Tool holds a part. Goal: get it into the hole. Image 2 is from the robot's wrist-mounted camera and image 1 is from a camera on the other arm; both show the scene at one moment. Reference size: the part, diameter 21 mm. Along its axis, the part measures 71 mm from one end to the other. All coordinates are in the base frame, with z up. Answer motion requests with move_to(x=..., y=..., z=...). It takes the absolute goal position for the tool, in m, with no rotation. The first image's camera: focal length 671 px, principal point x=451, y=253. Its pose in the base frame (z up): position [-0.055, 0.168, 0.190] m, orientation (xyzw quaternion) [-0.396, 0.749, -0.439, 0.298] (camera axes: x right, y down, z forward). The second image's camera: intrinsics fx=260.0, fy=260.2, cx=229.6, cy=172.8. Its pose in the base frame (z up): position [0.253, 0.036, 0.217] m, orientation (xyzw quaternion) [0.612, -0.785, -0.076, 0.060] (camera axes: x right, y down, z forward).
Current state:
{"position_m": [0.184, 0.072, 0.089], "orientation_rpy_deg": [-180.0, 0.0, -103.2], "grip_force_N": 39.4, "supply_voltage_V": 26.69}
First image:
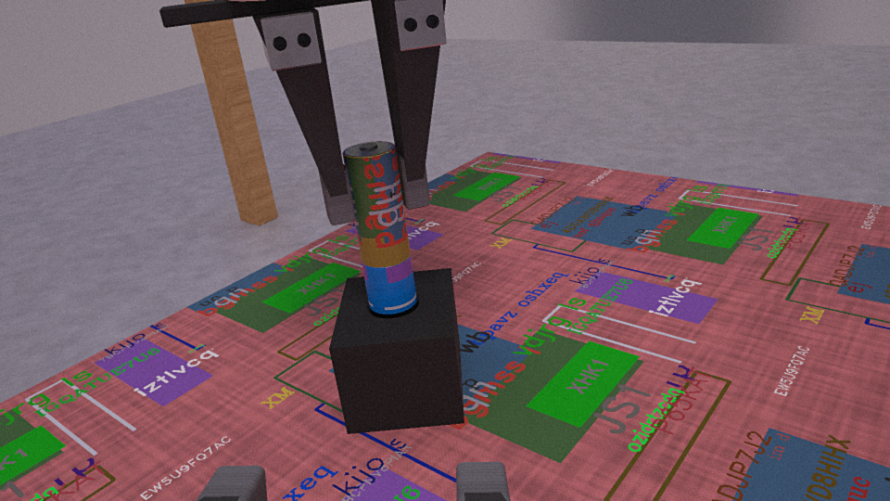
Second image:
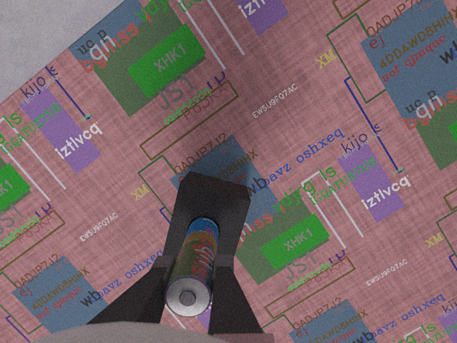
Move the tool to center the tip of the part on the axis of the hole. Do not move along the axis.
move_to(x=0.184, y=0.072, z=0.089)

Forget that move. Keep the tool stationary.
move_to(x=0.184, y=0.072, z=0.089)
